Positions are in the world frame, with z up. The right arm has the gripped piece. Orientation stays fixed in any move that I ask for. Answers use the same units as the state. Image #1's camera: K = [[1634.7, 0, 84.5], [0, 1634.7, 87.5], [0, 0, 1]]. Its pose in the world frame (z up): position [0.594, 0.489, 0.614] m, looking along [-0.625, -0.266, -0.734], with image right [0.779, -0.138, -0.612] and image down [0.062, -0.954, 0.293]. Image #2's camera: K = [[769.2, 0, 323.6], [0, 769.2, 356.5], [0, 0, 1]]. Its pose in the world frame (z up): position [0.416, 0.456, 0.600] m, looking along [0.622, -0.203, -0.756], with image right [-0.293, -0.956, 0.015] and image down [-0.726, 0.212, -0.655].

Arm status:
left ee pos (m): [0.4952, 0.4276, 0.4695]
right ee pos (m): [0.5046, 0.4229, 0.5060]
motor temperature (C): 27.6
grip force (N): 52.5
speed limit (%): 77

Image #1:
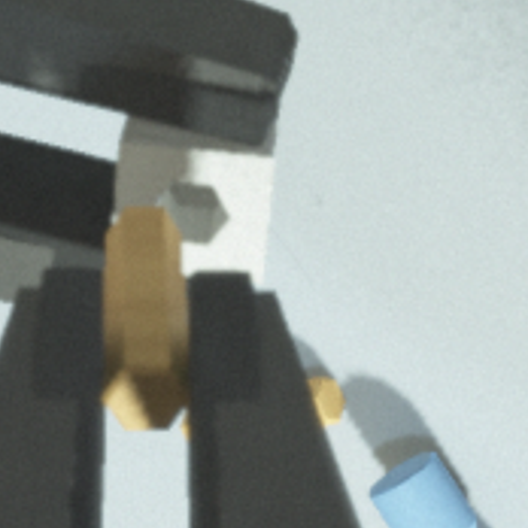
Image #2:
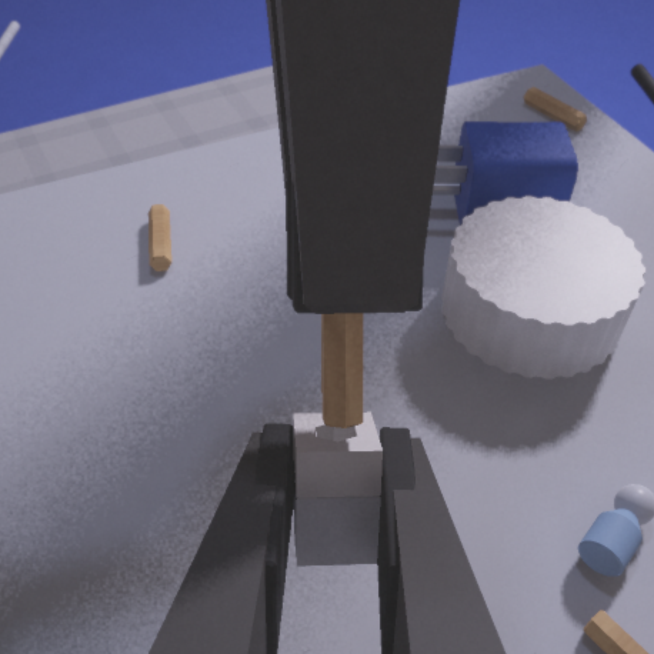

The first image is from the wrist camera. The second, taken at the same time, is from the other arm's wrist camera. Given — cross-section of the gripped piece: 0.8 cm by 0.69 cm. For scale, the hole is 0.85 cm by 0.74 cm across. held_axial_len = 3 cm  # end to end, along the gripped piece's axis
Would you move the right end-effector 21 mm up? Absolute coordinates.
[0.5046, 0.4229, 0.5270]
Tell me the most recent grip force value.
52.5 N
